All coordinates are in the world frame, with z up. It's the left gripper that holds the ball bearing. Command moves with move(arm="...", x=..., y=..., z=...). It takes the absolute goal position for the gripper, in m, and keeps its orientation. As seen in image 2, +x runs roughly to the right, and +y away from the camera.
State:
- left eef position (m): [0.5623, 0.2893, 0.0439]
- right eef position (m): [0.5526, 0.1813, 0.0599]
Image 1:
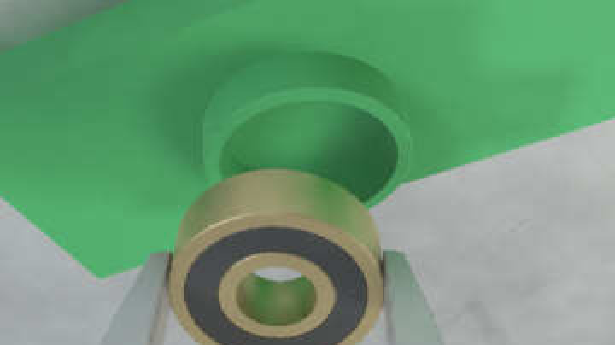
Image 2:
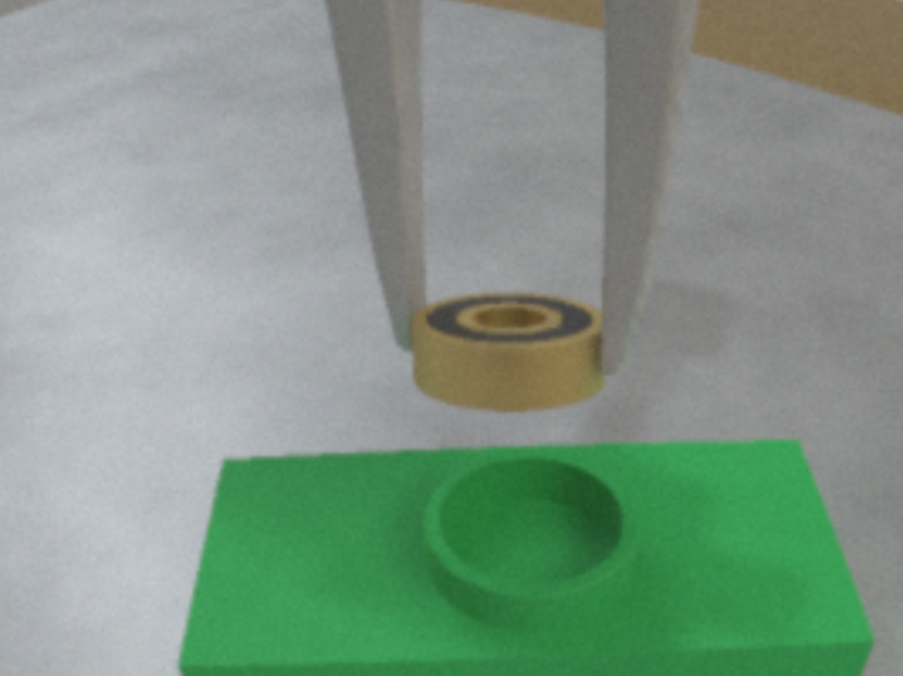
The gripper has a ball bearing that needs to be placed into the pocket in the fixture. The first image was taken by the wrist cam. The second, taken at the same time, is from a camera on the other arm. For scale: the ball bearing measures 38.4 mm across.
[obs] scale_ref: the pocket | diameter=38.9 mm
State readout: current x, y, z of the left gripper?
[0.5623, 0.2893, 0.0439]
